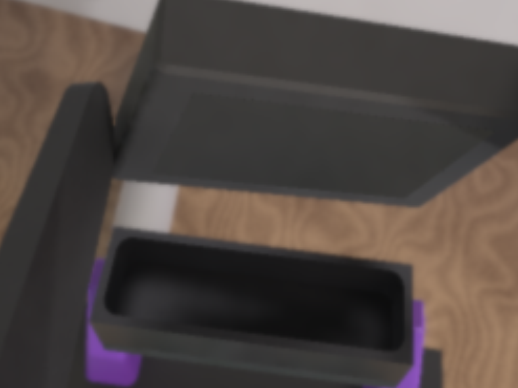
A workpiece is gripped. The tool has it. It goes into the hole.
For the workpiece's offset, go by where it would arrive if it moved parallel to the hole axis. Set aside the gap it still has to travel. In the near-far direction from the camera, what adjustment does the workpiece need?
Move it nearer the camera.
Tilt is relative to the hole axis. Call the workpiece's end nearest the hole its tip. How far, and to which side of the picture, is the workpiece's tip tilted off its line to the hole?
16° to the left
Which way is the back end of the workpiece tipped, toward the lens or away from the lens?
Toward the lens
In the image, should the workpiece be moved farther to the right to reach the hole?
No
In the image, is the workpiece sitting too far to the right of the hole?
Yes
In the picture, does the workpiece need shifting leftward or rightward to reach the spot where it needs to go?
It needs shifting leftward.
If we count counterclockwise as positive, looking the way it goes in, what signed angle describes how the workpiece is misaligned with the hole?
8°
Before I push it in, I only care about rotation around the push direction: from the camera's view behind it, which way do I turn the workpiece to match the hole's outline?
Clockwise
